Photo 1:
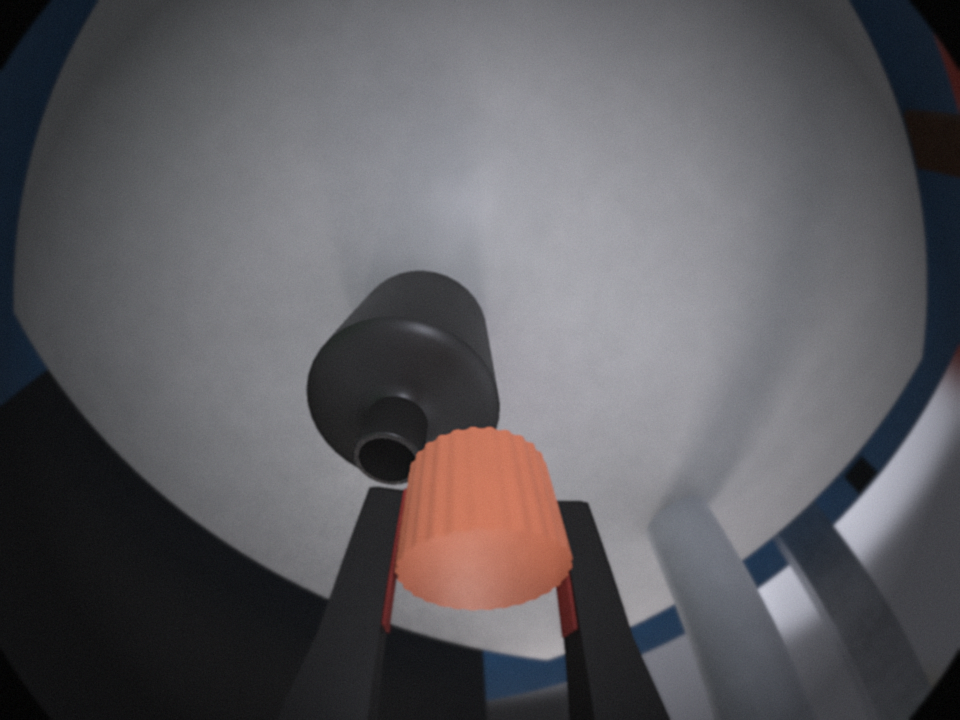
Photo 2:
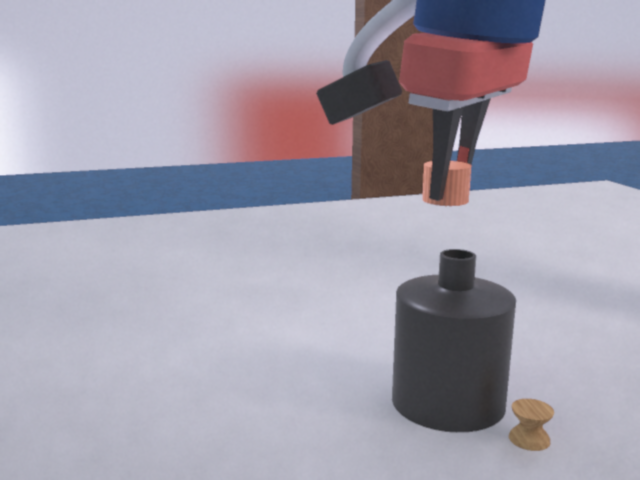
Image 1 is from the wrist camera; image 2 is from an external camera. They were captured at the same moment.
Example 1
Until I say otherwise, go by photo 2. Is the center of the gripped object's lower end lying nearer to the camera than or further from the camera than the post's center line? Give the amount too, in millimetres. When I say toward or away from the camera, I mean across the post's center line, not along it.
28.9 mm further
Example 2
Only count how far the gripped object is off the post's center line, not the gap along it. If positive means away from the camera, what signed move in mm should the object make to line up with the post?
-28.9 mm
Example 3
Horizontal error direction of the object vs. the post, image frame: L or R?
L
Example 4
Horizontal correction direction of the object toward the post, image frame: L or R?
R
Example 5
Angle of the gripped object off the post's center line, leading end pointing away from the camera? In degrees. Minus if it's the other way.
0.0
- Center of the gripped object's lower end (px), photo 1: (478, 481)
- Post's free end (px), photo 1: (387, 461)
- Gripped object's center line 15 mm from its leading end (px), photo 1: (482, 542)
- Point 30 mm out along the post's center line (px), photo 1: (367, 546)
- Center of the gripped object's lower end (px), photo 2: (445, 200)
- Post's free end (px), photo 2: (458, 254)
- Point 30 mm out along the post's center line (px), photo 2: (461, 203)
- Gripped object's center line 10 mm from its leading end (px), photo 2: (446, 184)
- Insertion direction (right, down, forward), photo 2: [-0.01, 0.96, 0.29]
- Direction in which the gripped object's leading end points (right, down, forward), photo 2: [-0.01, 0.96, 0.29]
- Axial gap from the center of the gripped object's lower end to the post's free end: 24.4 mm
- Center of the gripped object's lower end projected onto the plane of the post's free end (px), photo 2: (443, 239)
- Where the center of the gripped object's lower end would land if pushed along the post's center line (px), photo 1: (474, 413)
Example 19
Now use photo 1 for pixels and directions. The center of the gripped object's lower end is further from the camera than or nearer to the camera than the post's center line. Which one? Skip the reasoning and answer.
Nearer
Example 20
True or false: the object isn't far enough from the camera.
True
